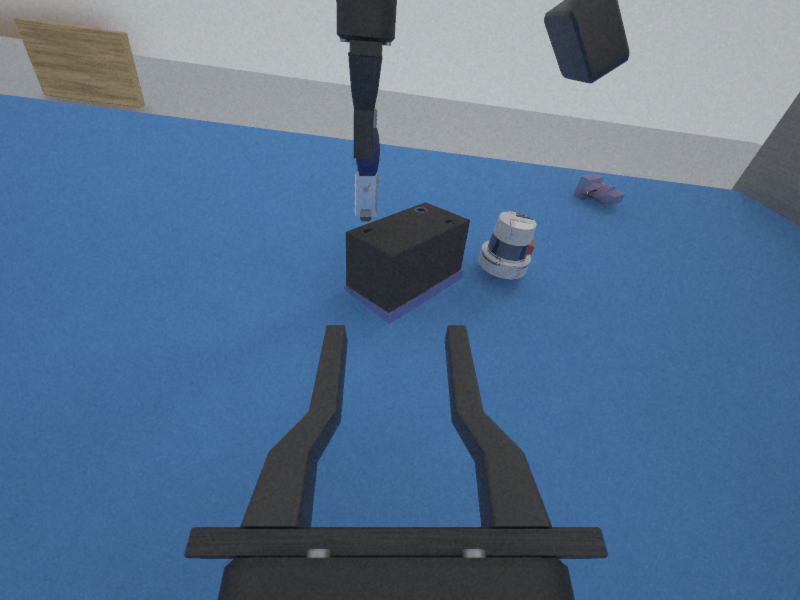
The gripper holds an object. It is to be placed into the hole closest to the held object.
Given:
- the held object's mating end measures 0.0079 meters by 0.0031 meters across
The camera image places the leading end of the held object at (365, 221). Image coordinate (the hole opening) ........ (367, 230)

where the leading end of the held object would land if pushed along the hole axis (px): (365, 230)
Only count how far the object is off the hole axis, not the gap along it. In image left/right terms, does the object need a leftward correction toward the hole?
No
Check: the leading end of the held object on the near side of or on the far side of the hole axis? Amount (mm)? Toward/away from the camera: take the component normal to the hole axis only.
0.8 mm to the far side
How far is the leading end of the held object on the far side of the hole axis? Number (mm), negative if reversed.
+0.8
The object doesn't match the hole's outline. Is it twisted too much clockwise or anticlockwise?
clockwise
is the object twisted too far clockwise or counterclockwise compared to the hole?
clockwise
